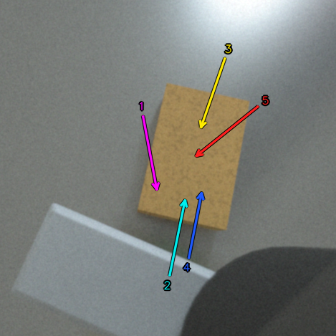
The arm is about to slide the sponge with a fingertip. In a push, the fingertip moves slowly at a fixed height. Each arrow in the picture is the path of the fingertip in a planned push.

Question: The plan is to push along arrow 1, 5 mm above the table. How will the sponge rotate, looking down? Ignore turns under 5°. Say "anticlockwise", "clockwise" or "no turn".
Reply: anticlockwise
